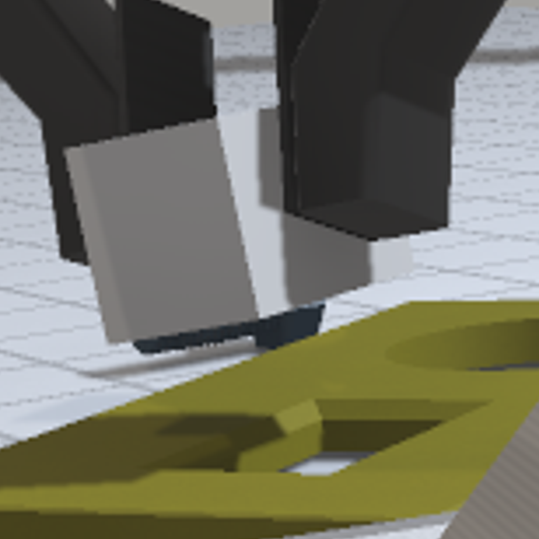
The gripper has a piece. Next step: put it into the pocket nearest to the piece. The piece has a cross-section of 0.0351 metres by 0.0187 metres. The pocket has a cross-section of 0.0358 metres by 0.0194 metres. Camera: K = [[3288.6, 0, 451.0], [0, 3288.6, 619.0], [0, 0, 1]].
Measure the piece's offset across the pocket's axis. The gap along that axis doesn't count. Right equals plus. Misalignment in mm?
-5 mm
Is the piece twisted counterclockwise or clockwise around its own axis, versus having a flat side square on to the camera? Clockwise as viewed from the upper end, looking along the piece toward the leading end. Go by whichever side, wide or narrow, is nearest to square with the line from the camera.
Clockwise
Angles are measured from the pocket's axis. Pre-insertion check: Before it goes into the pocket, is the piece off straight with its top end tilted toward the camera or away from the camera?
Its top end is tilted 5° away from the camera.
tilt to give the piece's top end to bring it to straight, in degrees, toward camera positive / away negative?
+5°
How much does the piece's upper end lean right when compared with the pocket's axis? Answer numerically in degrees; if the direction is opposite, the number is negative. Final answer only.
-7
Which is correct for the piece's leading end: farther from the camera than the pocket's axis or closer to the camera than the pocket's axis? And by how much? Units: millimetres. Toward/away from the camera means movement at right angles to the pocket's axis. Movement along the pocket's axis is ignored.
0 mm
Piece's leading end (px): [266, 307]
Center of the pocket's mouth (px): [321, 433]
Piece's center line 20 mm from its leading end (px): [227, 123]
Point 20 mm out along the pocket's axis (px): [305, 250]
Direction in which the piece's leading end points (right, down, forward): [0.20, 0.97, 0.16]
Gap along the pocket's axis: 14 mm
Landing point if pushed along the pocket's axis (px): [277, 437]
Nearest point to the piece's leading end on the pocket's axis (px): [309, 303]
